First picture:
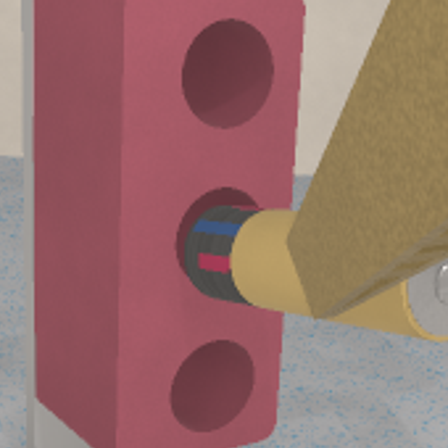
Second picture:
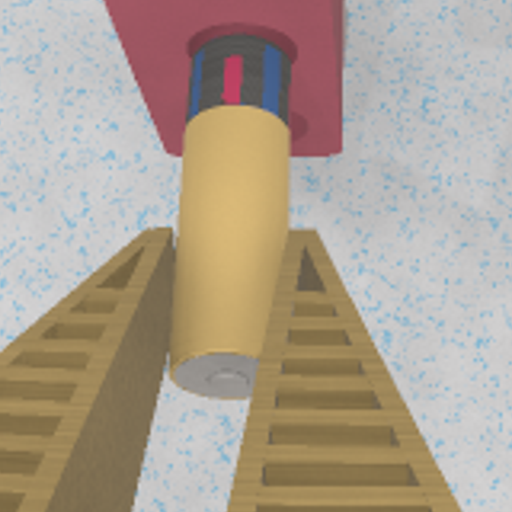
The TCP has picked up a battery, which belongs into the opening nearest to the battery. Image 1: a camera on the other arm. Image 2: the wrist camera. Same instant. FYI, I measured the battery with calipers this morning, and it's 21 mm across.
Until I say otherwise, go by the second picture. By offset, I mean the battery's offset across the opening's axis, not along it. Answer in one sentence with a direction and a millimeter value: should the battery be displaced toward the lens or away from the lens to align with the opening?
It should be displaced 3 mm toward the lens.

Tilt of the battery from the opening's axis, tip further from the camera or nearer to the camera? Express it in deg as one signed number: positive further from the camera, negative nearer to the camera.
11.3

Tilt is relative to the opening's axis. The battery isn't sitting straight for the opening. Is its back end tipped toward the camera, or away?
Toward

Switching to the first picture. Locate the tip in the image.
(223, 252)

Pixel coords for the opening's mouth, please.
(220, 238)

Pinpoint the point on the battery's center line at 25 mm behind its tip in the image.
(291, 261)

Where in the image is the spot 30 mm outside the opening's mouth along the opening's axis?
(300, 276)

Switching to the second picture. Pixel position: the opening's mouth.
(242, 51)

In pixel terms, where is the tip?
(241, 65)

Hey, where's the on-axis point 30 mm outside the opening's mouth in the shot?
(235, 186)

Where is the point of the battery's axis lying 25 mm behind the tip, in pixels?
(236, 165)

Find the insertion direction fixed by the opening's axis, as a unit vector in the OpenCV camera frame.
[-0.01, -0.90, 0.43]

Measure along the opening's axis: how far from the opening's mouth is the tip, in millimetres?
2 mm

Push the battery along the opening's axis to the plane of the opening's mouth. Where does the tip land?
(241, 57)

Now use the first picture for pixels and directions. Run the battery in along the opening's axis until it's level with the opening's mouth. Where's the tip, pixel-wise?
(218, 249)
